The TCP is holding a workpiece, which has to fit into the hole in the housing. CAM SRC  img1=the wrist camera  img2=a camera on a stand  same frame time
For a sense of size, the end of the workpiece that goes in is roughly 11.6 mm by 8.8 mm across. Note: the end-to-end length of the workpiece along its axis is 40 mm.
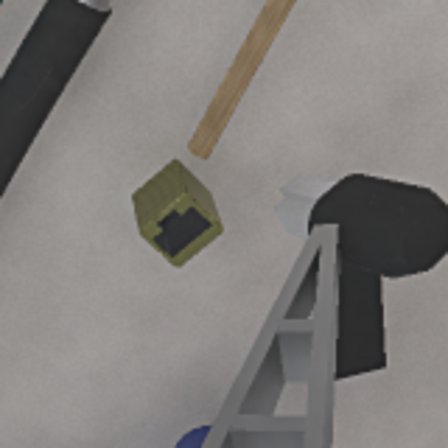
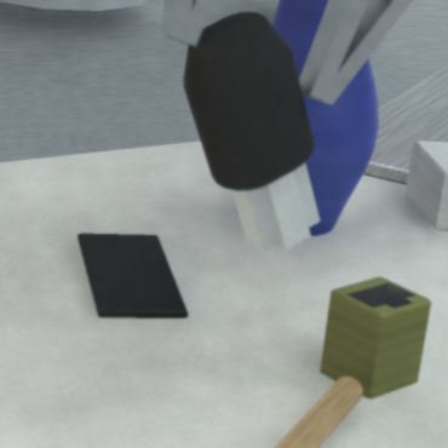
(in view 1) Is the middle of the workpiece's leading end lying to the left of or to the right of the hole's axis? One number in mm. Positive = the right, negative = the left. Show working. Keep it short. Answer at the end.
Leading end at [299, 203], hole at [182, 232]
Gap along the axis ≈ 17.0 mm
Pushed straight in, it lands at [280, 166]
Its miss has a component of 115.8 px to the right
Scale that way ≈ 4.55 px/mm
Offset = 115.8 / 4.55 = 25.5 mm
=> +25.5

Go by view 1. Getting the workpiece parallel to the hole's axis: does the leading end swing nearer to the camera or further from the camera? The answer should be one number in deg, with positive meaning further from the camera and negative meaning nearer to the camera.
-10

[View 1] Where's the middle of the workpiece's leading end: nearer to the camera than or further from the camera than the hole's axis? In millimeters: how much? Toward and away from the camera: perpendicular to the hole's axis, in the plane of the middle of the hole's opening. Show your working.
View 1: leading end at [299, 203], hole at [182, 232]
View 2: leading end at [282, 229], hole at [381, 294]
Let g be the gap along the axis, d the offset away from view 1's camera, and s the offset to the right in view 1
s ≈ 25.5 mm
In view 1 it looks 1.0 mm out along the axis: 0.52 g + 0.85 d - 0.1 s = 1.0
In view 2 it looks 8.7 mm out along the axis: 0.93 g + 0.33 d - 0.19 s = 8.7
Solving: g = 16.7 mm, d = -6.0 mm
=> 6.0 mm nearer

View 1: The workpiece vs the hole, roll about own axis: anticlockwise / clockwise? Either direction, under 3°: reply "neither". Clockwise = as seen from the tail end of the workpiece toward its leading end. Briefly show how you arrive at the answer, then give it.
Across its leading end, its midline runs from [279, 220] to [319, 186]
Matched to the hole, that would run from [283, 225] to [316, 181]
So it's rolled about 14° clockwise
=> Clockwise

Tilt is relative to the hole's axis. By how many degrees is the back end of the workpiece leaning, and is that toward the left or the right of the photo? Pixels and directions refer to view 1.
25°, toward the right.

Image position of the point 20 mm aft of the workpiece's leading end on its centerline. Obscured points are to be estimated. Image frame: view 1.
[360, 219]

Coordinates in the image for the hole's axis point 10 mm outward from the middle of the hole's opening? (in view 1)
[188, 256]

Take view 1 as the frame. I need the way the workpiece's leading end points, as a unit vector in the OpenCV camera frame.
[-0.64, -0.20, 0.74]

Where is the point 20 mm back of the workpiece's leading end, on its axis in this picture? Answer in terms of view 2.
[256, 136]

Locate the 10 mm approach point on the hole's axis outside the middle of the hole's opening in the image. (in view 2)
[389, 245]

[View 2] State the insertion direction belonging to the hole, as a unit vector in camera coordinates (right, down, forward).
[-0.10, 0.90, 0.43]

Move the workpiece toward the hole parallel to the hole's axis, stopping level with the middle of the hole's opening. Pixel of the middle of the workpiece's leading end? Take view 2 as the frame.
[272, 318]

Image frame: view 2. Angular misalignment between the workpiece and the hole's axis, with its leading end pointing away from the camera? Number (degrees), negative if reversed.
+21

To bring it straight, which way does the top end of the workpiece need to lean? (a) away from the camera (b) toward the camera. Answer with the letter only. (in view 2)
a
